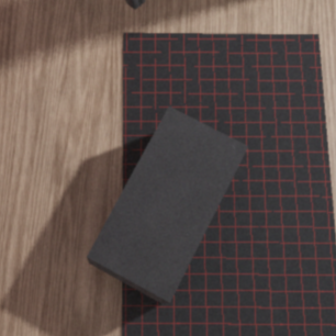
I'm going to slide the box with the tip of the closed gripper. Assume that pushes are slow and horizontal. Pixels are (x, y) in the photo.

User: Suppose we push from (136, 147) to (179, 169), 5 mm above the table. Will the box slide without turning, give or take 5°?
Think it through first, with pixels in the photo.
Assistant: In the photo, it goes mostly right.
The center of mass is at (165, 207). Projected to the push's height, it's at (162, 213).
The push's line passes above the center of mass.
Pushing right, above the center of mass, turns it clockwise.
Answer: No
